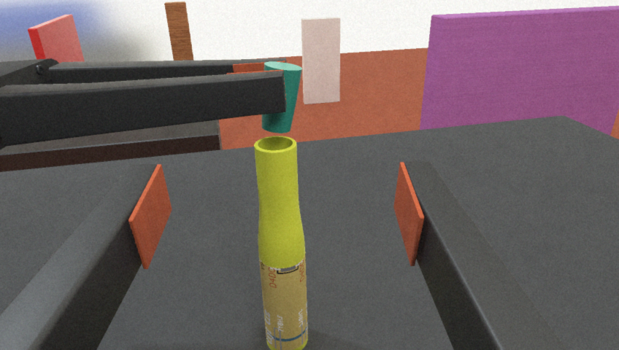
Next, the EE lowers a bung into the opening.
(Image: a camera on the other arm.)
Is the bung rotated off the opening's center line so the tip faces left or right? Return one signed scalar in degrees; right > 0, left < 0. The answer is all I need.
-10

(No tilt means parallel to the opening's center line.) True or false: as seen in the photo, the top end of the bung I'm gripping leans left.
False

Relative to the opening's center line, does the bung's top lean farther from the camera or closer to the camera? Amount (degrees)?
farther, 1 degree

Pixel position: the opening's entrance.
(275, 143)

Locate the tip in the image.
(276, 128)

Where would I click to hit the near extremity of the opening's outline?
(275, 150)

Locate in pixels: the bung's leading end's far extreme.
(275, 123)

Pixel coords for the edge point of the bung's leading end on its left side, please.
(261, 126)

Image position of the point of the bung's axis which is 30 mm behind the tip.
(283, 67)

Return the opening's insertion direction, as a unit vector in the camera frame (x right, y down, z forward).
[0.02, 0.89, 0.45]

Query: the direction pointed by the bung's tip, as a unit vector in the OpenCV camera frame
[-0.14, 0.90, 0.41]

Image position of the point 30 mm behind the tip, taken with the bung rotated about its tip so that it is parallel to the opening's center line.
(272, 67)

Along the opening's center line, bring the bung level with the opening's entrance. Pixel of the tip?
(276, 142)

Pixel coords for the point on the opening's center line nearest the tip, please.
(274, 129)
